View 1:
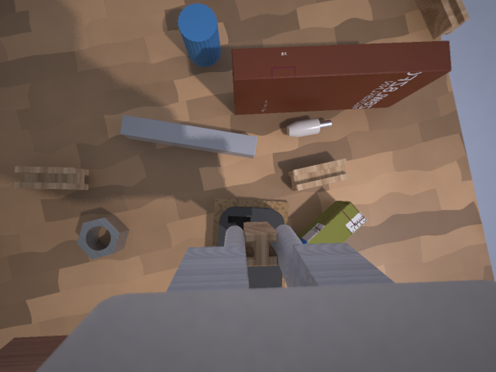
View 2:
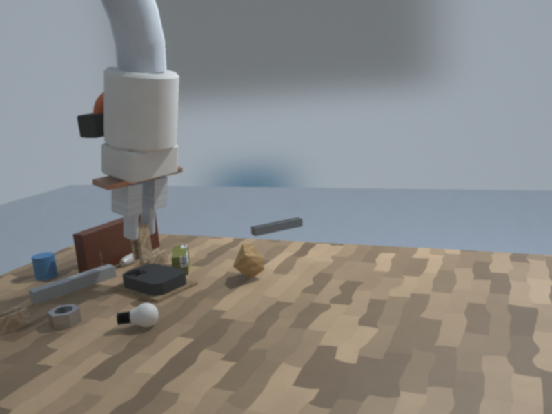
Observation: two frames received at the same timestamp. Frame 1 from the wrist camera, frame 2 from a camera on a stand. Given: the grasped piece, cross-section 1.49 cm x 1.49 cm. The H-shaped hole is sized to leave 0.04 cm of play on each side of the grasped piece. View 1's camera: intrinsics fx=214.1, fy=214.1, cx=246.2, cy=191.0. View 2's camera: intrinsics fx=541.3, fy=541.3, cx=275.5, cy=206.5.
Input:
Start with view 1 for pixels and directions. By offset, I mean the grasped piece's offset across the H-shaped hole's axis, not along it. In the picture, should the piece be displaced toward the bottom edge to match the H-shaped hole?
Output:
No
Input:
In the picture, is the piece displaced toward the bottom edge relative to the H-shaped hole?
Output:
Yes
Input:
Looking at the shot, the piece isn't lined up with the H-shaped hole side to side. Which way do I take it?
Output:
Left
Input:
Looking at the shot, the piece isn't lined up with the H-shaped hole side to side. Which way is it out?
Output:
Right
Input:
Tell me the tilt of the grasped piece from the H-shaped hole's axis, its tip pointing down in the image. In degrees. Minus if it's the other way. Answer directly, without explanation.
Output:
0
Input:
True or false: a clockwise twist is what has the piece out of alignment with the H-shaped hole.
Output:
False
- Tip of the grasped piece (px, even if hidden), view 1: (255, 233)
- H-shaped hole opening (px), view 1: (238, 227)
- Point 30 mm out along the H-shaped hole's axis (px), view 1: (238, 236)
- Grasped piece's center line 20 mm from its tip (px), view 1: (258, 240)
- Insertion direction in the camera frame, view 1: [-0.04, 0.02, 1.00]
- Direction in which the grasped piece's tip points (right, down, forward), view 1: [-0.02, 0.02, 1.00]
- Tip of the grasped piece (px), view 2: (143, 258)
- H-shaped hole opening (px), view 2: (136, 273)
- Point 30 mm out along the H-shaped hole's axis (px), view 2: (133, 247)
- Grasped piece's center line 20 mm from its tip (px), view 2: (140, 241)
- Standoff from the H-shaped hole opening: 13 mm
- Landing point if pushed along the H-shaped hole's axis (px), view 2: (145, 270)
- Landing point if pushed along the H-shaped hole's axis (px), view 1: (254, 230)
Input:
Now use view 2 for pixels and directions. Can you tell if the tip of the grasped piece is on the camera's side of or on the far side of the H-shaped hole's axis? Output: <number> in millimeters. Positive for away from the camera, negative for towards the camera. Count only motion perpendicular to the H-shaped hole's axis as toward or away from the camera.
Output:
5
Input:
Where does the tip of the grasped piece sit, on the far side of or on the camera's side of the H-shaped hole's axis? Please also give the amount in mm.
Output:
5 mm to the far side
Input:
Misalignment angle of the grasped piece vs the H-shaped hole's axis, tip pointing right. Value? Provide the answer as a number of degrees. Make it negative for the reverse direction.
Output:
1
